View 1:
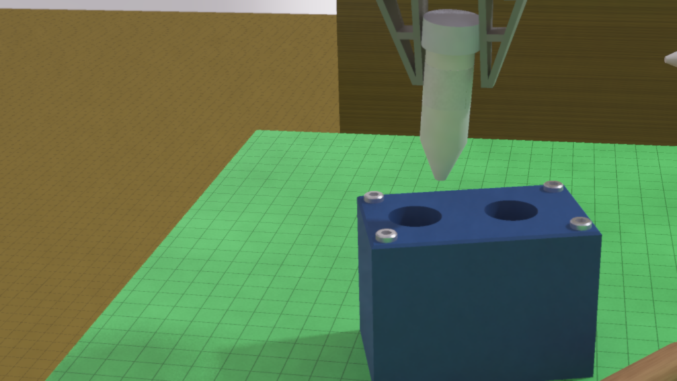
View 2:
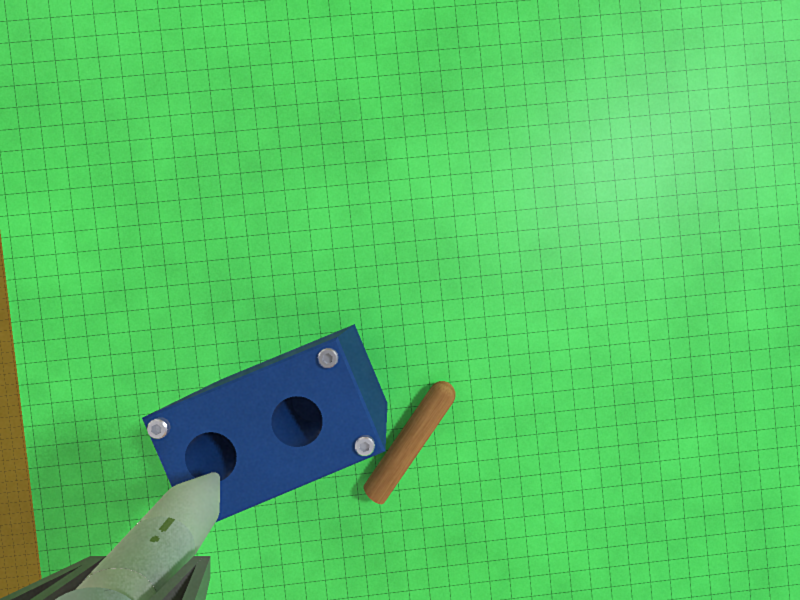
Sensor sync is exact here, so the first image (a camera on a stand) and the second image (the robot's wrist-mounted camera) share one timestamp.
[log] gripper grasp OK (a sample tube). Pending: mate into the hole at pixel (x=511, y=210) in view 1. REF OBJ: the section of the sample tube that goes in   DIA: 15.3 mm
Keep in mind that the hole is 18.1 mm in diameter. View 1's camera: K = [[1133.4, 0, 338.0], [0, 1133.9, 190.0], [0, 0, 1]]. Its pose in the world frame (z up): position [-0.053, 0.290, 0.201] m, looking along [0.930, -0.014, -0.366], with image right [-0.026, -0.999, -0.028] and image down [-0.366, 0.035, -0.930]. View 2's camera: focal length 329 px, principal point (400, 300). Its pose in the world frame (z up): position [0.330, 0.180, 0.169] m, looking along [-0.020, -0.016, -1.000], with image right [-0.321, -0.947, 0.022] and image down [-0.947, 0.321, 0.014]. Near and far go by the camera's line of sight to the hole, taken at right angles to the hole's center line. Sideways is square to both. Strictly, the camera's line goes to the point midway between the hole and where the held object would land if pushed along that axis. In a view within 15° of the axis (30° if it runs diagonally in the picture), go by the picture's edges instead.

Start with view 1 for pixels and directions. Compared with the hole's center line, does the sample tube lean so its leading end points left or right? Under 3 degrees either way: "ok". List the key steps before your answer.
Leading end at (440, 178)
50 mm back along its center line: (451, 32)
If it were straight, that would be at (441, 29)
The difference has a component of 11.1 px right
At about 3.22 px/mm, that's 11.1 / 3.22 = 3.4 mm
Its tail end leans asin(3.4 / 50) = 4° that way, so its leading end points left
Answer: left
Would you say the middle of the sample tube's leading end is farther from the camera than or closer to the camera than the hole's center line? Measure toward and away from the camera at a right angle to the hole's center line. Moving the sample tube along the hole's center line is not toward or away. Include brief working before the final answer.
View 1: leading end at (440, 178), hole at (511, 210)
View 2: leading end at (213, 478), hole at (297, 421)
Let g be the gap along the axis, d the offset away from view 1's camera, and s the offset to the right in view 1
s ≈ -23.6 mm
In view 1 it looks 9.7 mm out along the axis: 0.92 g + 0.38 d + 0.01 s = 9.7
In view 2 it looks 26.6 mm out along the axis: 0.43 g - 0.61 d - 0.67 s = 26.6
Solving: g = 14.0 mm, d = -7.8 mm
Answer: closer
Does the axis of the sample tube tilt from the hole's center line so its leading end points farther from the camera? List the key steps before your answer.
Leading end at (440, 178)
50 mm back along its center line: (451, 32)
If it were straight, that would be at (441, 29)
The difference has a component of 2.5 px closer to the camera
At about 0.77 px/mm, that's 2.5 / 0.77 = 3.2 mm
Its tail end leans asin(3.2 / 50) = 4° that way, so its leading end points farther from the camera
Answer: yes
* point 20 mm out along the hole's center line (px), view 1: (512, 154)
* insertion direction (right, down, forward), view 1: [0.03, 0.93, 0.37]
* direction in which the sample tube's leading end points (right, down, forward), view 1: [-0.03, 0.90, 0.43]
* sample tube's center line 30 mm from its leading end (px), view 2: (150, 560)
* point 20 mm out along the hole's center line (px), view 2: (277, 447)
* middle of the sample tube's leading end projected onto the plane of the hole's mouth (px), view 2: (235, 456)
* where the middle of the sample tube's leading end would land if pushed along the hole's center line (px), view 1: (440, 218)
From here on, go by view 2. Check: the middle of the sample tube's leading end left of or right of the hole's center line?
left
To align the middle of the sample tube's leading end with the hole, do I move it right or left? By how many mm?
right, 8.3 mm
